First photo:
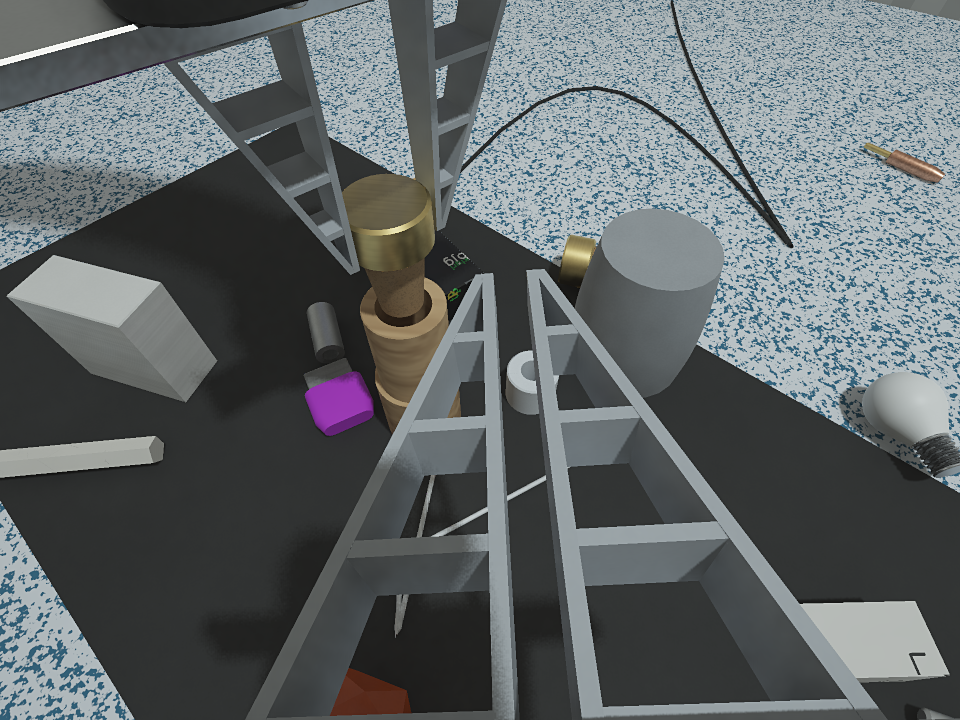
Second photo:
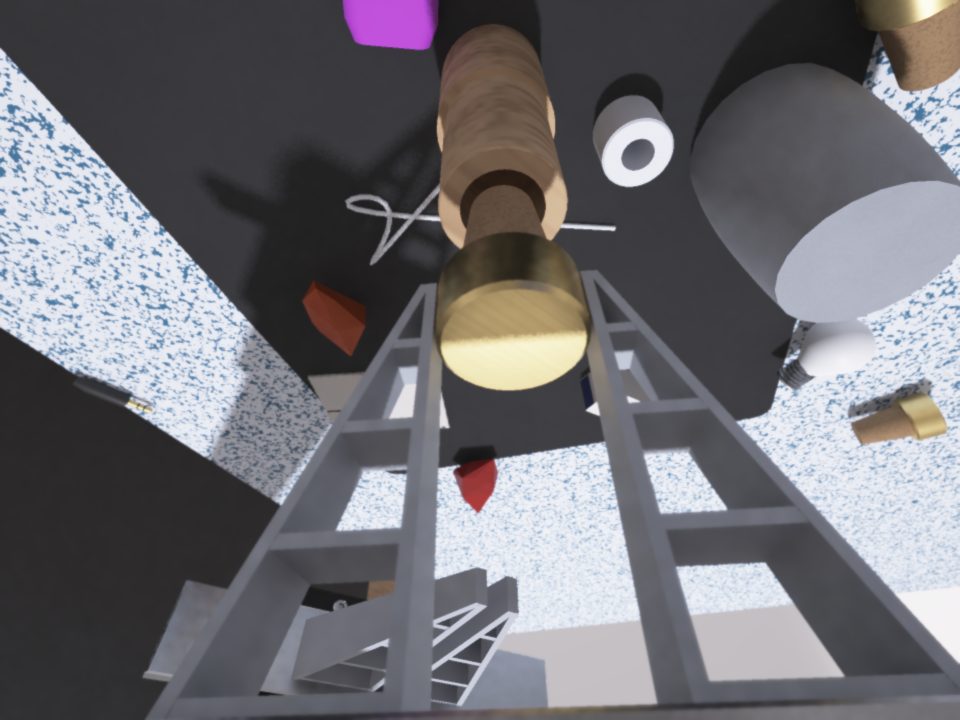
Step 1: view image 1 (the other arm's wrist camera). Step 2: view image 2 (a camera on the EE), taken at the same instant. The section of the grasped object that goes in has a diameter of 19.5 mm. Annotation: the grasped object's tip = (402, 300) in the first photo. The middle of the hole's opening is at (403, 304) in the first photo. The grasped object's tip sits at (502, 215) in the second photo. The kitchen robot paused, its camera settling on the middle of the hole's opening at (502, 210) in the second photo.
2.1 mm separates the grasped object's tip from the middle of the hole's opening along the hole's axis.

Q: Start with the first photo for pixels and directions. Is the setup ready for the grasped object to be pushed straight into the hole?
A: Yes. It's lined up and straight, so slide it straight in.
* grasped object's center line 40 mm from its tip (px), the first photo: (383, 204)
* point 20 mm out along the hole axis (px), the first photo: (395, 262)
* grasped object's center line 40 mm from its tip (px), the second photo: (512, 340)
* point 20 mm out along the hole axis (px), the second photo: (507, 263)
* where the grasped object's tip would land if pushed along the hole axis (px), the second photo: (501, 210)
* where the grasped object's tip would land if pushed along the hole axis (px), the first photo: (402, 304)
